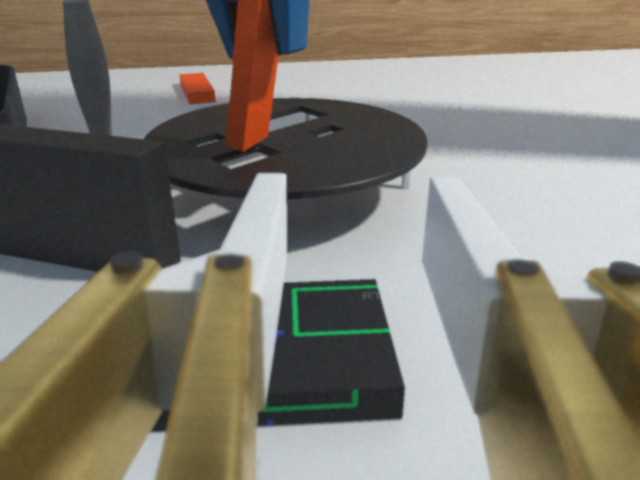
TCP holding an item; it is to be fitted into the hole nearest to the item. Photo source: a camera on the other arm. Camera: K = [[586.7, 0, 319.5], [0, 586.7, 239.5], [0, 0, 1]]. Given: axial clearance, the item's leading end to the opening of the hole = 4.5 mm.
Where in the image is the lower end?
(247, 141)

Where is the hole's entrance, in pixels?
(245, 155)

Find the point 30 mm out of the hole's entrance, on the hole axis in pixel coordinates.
(241, 95)

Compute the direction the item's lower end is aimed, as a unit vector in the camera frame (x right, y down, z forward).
[-0.17, 0.79, 0.59]

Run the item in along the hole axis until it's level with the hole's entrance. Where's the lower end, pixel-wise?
(247, 149)

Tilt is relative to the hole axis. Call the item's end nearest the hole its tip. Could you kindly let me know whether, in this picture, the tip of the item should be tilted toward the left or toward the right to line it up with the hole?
The tip should be tilted toward the right.

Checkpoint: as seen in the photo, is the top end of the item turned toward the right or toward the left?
right

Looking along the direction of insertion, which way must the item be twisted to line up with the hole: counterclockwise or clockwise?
clockwise

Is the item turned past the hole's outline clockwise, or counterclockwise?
counterclockwise

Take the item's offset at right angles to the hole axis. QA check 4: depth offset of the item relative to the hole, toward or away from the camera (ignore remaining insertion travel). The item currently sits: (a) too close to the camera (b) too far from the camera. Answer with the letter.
b

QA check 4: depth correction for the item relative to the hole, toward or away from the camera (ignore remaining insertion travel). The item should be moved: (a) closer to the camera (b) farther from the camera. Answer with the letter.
a

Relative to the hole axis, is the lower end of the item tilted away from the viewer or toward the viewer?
away

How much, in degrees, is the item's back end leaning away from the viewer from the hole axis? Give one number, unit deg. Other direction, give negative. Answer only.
-9

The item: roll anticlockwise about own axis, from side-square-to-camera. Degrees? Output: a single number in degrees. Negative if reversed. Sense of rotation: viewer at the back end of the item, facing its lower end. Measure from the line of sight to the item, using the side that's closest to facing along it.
-31
